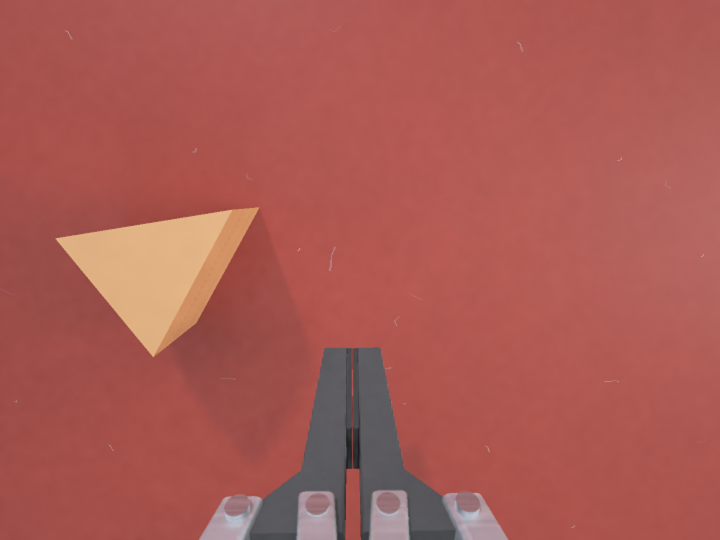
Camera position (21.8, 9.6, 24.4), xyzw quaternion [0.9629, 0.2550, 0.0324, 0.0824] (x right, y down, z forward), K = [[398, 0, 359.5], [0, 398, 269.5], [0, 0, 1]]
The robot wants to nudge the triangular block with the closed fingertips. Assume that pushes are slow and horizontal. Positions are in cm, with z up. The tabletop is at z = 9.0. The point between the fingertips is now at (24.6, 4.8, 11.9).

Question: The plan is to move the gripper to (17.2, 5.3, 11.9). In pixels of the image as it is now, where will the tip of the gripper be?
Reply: (154, 244)

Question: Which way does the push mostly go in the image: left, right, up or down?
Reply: left

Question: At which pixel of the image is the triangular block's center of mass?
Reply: (172, 261)

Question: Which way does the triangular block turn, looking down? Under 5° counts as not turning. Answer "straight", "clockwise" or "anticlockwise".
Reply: anticlockwise
